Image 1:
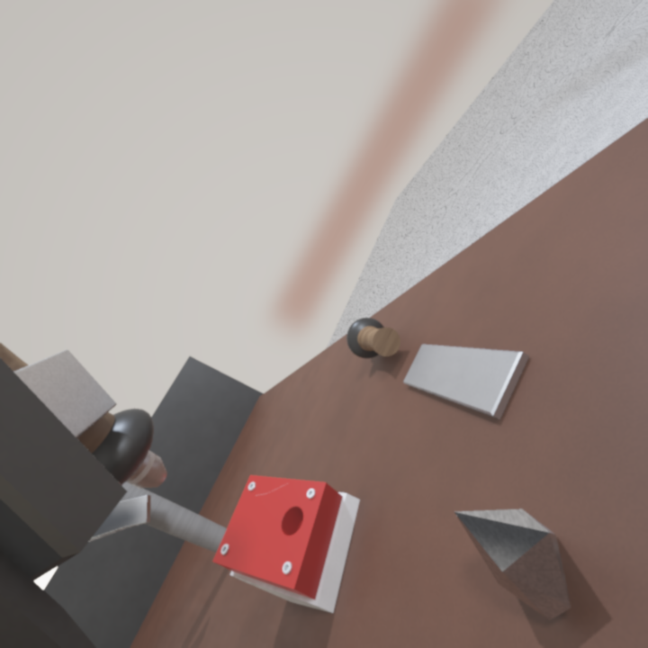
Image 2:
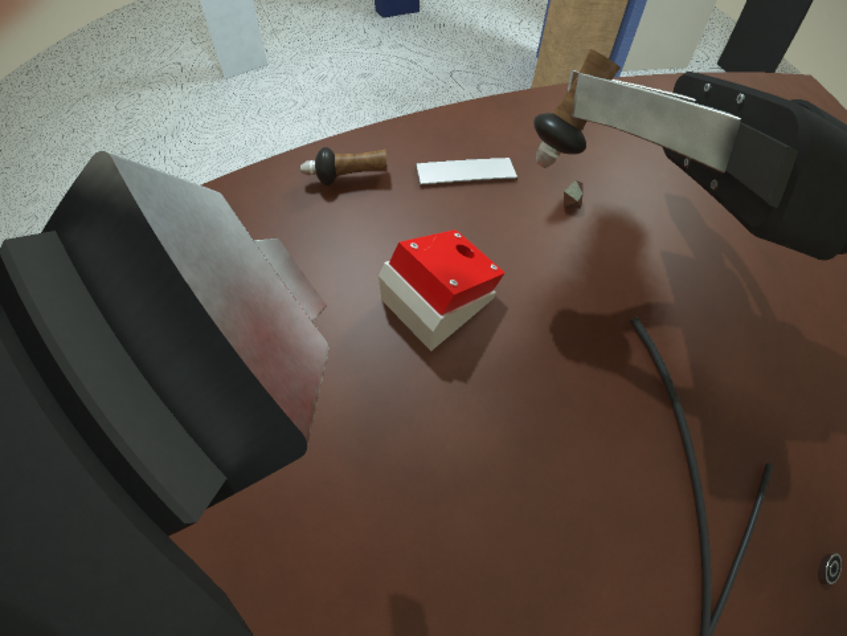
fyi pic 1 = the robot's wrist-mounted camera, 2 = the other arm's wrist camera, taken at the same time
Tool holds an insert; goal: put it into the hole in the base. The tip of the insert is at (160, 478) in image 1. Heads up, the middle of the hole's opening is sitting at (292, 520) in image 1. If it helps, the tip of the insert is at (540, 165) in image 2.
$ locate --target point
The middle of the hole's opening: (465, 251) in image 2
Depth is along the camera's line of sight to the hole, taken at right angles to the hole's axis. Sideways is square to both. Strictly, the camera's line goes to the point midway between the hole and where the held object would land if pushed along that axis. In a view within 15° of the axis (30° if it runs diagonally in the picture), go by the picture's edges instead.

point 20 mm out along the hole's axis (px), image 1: (261, 500)
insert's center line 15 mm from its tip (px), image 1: (120, 455)
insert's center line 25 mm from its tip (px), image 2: (568, 120)
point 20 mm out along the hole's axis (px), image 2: (483, 221)
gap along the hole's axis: 62.1 mm
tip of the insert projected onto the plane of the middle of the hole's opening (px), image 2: (479, 264)
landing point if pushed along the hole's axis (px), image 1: (280, 549)

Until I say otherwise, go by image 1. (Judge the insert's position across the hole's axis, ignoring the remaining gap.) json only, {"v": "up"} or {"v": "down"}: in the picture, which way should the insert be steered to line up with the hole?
{"v": "up"}

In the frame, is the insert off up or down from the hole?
down

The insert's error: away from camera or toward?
Toward the camera.

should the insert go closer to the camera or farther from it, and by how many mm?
farther from the camera, 1.4 mm

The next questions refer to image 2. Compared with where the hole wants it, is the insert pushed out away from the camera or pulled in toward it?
Pulled in

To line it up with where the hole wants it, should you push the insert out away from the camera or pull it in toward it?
Push out
